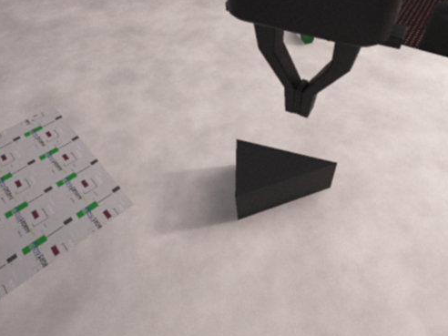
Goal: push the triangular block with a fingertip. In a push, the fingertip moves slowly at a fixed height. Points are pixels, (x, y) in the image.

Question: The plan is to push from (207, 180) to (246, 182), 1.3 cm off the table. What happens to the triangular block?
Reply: It slides along with almost no turn.
